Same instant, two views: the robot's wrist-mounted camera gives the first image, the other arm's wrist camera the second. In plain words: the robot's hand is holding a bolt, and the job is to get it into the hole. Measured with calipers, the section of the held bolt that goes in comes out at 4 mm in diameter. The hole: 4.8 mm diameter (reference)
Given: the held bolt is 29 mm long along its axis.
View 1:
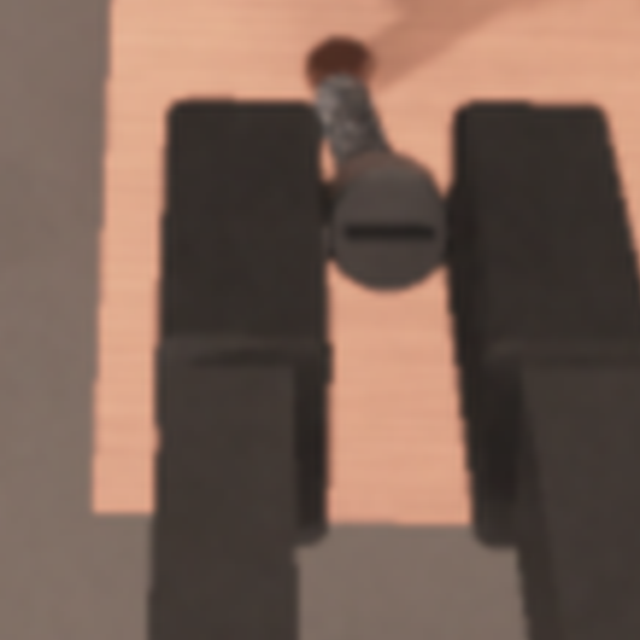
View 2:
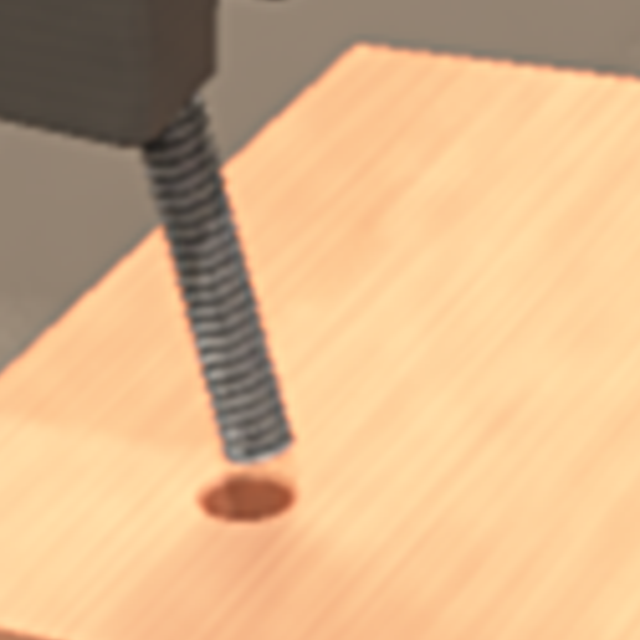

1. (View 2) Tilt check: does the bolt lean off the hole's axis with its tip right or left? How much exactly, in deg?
11° right
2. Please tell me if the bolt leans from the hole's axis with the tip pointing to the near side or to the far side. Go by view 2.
Near side
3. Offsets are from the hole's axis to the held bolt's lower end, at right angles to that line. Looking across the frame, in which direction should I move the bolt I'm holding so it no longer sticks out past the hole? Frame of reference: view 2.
To the left.
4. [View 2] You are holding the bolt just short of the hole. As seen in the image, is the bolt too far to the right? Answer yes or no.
Yes
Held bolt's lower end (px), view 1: (342, 100)
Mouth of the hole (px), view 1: (340, 70)
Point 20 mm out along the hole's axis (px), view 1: (357, 216)
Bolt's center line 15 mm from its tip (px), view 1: (364, 162)
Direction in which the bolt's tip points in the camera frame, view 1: [-0.03, -0.11, 0.99]
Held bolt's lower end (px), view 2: (260, 450)
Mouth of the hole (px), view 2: (247, 495)
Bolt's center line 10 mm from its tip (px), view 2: (212, 274)
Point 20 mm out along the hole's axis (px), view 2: (224, 148)
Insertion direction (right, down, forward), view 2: [0.14, 0.84, 0.53]
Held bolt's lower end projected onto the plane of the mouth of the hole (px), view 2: (263, 498)
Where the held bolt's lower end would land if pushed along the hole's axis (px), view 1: (340, 81)
